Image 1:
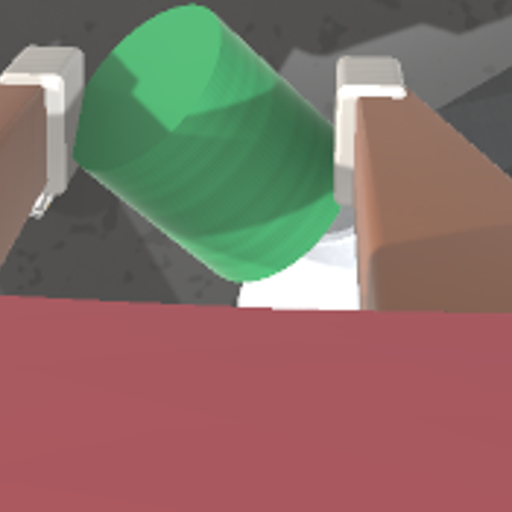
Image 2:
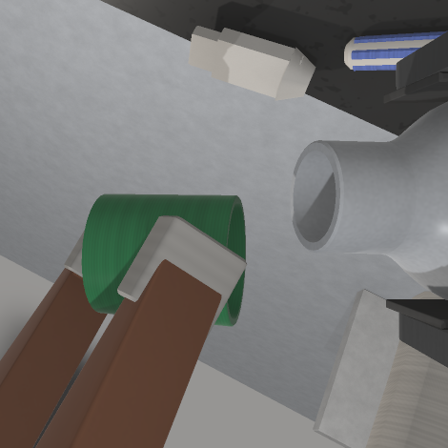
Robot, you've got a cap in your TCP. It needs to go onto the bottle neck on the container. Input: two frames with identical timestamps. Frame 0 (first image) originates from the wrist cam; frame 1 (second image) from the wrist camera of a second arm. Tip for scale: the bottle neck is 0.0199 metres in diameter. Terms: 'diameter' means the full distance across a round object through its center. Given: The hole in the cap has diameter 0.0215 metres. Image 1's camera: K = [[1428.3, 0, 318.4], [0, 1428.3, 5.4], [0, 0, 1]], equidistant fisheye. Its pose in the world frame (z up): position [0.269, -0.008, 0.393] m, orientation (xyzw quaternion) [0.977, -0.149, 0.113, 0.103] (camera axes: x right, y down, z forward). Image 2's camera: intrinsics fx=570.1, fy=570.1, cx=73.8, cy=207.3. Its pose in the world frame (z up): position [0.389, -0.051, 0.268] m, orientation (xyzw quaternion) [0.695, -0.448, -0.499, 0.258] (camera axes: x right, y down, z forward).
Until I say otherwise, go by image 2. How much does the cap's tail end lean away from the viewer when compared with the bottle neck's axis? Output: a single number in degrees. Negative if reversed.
+27

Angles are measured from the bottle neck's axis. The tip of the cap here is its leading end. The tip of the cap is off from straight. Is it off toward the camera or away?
toward

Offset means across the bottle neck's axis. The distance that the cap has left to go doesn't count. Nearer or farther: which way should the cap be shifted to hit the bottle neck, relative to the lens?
Nearer

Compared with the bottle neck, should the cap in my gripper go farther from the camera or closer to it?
It should go closer to the camera.

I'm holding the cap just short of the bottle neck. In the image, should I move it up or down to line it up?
up

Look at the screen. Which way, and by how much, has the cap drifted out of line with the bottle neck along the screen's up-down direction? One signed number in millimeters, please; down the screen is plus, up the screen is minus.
+11.8 mm

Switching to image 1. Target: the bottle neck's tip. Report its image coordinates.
(327, 188)

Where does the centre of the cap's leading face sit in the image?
(277, 202)

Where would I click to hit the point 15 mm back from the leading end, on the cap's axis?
(202, 137)

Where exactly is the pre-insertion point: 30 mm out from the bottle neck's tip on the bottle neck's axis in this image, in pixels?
(287, 33)

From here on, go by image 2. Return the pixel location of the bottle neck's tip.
(312, 196)

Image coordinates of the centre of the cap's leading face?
(236, 260)

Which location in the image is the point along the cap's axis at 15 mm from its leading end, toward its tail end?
(157, 256)

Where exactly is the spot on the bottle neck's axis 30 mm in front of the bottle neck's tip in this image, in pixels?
(145, 192)

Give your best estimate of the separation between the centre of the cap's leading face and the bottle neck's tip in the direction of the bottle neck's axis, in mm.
12.0 mm

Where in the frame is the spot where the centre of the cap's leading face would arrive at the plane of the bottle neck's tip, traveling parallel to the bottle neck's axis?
(300, 261)

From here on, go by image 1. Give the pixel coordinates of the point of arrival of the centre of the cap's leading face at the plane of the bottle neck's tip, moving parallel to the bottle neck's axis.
(294, 259)
